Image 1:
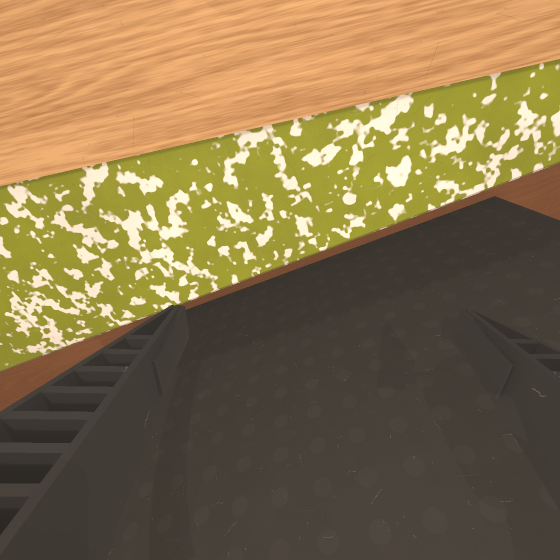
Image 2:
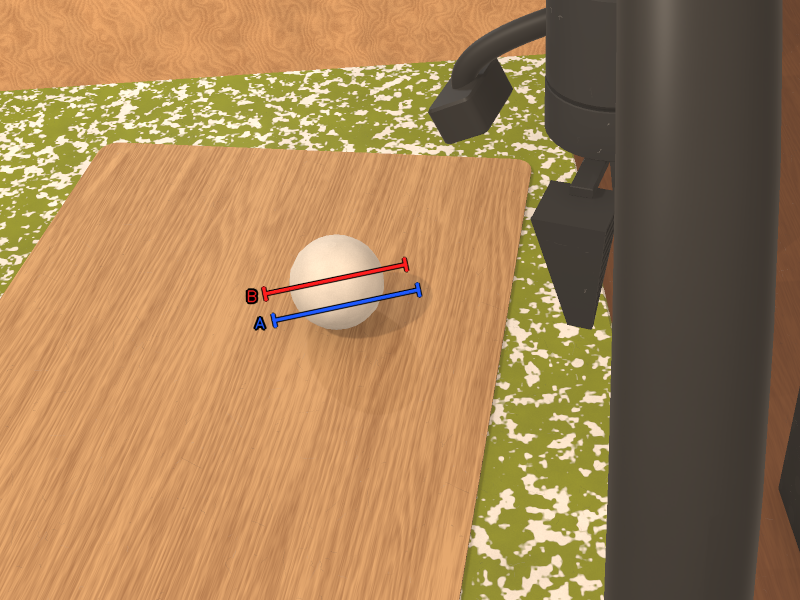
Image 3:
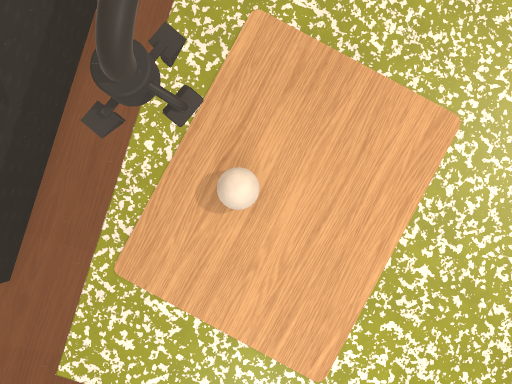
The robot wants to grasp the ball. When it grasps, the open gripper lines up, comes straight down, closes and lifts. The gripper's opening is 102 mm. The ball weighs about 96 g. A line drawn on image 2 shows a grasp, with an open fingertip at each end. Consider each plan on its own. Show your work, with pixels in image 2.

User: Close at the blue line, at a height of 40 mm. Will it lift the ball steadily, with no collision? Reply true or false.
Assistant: Open fingertips: (274, 320) and (418, 289)
Way in: clear.
The fingers overlap it by 14 mm from their tips.
They only catch its edge, so the first finger pushes it aside.
Answer: false

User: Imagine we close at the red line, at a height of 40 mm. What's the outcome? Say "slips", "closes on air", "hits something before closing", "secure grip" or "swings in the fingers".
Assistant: Open fingertips: (264, 293) and (405, 264)
Way in: clear.
The fingers overlap it by 28 mm from their tips.
Width at the pads: 65 mm
Once gripped, the pads press on it about 10° from head-on.
Weight: about 96 g
Center of mass: (336, 282), 4 mm horizontally from the middle of where it's gripped
The pads can hold that.
Answer: secure grip
